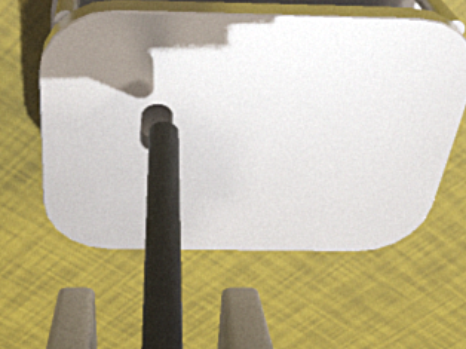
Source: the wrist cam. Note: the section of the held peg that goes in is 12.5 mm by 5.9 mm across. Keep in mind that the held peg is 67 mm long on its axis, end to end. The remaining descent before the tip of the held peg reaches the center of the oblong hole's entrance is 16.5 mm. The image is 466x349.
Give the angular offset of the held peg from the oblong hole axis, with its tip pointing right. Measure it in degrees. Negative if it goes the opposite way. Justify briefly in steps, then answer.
Tip at (163, 144)
30 mm back along its center line: (162, 291)
If it were straight, that would be at (174, 280)
The difference has a component of 12.8 px left
At about 6.41 px/mm, that's 12.8 / 6.41 = 2.0 mm
Its tail end leans asin(2.0 / 30) = 4° that way, so its tip points right
So: 4

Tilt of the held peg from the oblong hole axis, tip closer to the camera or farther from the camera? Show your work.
If it were straight, the held peg would be seen about 43° from end-on
It's seen about 48° from end-on
Its tail end leans 48 - 43 = 5° farther from the camera, so its tip points closer to the camera
So: Closer

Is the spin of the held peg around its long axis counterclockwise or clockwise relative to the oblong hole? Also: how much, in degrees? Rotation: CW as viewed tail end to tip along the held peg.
3° counterclockwise

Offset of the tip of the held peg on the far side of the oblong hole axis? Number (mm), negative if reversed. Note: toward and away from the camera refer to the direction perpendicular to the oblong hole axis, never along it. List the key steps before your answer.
Tip at (163, 144), oblong hole at (156, 128)
Gap along the axis ≈ 16.5 mm
Pushed straight in, it lands at (159, 91)
Its miss has a component of 36.9 px closer to the camera
Scale that way ≈ 3.55 px/mm
Offset = 36.9 / 3.55 = 10.4 mm
So: -10.4
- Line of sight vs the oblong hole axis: 41°
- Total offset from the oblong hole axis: 10.5 mm
